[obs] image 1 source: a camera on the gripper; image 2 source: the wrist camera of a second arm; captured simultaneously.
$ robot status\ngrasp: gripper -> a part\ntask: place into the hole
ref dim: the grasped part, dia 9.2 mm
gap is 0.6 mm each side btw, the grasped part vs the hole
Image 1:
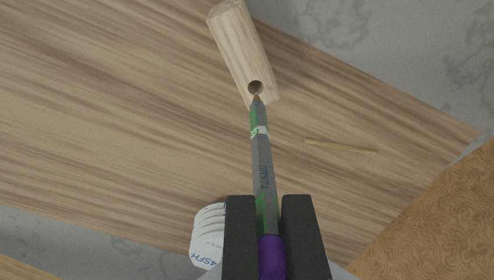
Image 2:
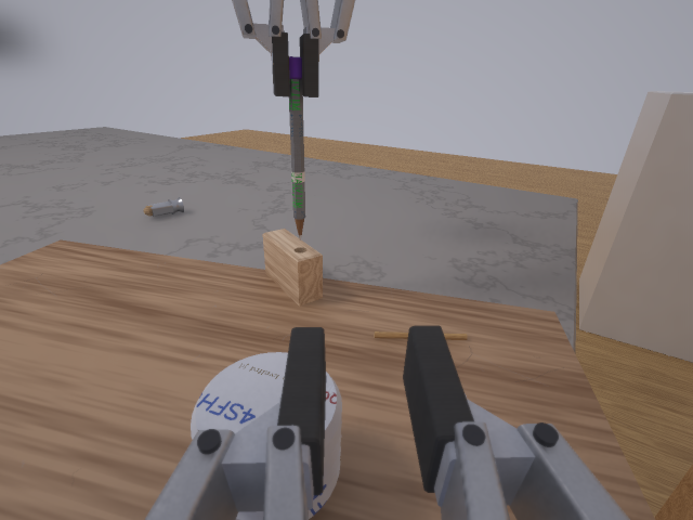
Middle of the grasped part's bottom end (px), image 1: (256, 93)
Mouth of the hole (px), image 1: (255, 87)
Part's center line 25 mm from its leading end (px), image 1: (257, 112)
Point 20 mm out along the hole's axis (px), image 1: (256, 101)
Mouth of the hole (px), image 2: (300, 250)
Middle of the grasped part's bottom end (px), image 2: (300, 240)
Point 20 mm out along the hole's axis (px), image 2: (299, 226)
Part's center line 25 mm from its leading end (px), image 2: (299, 209)
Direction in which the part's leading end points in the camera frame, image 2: [-0.03, 0.89, 0.45]
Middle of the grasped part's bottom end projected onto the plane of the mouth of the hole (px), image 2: (300, 250)
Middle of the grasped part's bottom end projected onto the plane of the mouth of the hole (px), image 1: (255, 87)
